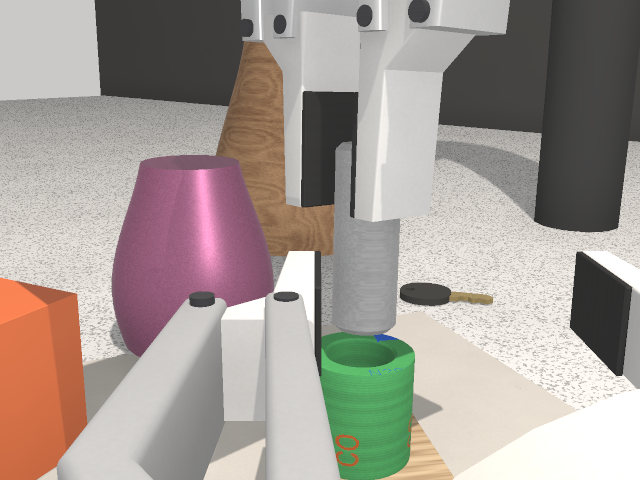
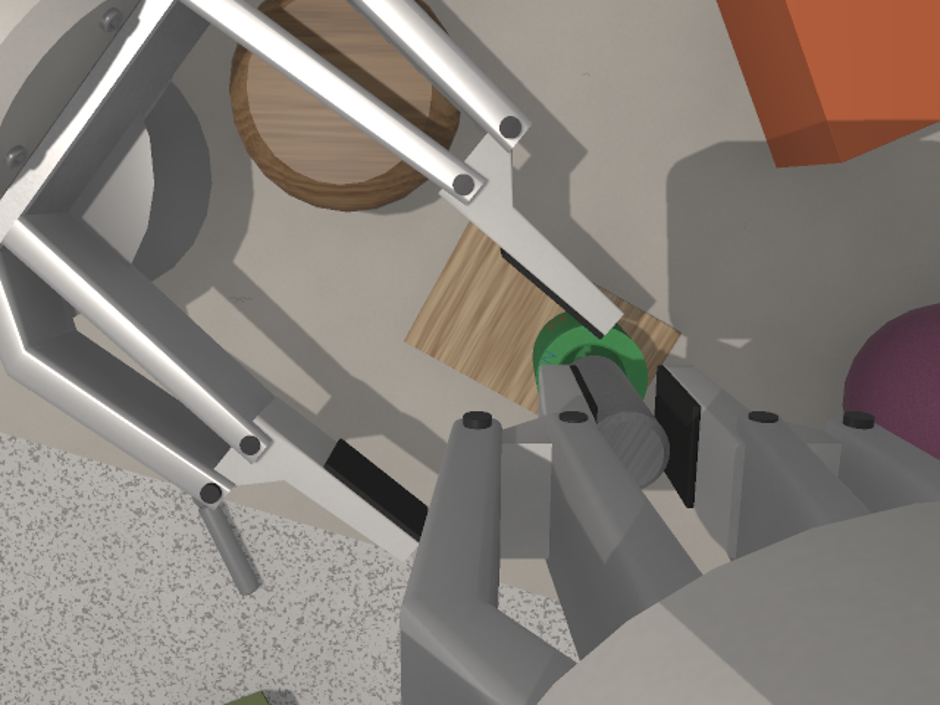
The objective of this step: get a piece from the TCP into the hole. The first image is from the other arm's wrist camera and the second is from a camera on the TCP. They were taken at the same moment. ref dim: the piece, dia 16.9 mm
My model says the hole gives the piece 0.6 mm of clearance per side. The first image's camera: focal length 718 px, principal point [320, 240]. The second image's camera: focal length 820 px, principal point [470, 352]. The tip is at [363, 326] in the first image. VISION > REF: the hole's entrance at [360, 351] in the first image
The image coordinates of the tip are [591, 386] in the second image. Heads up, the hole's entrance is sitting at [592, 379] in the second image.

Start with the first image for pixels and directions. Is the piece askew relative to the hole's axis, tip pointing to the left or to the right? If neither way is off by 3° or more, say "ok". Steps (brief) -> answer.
Tip at [363, 326]
20 mm back along its center line: [366, 252]
If it were straight, that would be at [365, 253]
The difference has a component of 0.2 px to the right
At about 3.9 px/mm, that's 0.2 / 3.9 = 0.1 mm
Its tail end leans asin(0.1 / 20) = 0° that way
Answer: ok

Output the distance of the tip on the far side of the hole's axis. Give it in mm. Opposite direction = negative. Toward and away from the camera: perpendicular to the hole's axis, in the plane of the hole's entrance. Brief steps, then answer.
The first image: tip at [363, 326], hole at [360, 351]
The second image: tip at [591, 386], hole at [592, 379]
Let g be the gap along the axis, d the offset away from the first image's camera, and s the offset to the right in the first image
s ≈ 0.6 mm
In the first image it looks 6.5 mm out along the axis: 0.92 g + 0.4 d = 6.5
In the second image it looks 1.5 mm out along the axis: 0.25 g + 0.91 d + 0.33 s = 1.5
Solving: g = 7.3 mm, d = -0.6 mm
Answer: -0.6

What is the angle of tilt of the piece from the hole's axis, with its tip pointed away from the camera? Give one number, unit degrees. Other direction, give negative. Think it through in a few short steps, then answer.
Tip at [363, 326]
20 mm back along its center line: [366, 252]
If it were straight, that would be at [365, 253]
The difference has a component of 1.3 px further from the camera
At about 1.07 px/mm, that's 1.3 / 1.07 = 1.2 mm
Its tail end leans asin(1.2 / 20) = 3° that way, so its tip points nearer to the camera
Answer: -3
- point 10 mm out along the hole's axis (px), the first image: [361, 316]
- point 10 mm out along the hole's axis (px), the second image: [596, 388]
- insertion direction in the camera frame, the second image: [0.04, -0.19, 0.98]
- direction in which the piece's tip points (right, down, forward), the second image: [0.00, -0.24, 0.97]
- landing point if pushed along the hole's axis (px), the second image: [588, 379]
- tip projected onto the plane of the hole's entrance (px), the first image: [362, 352]
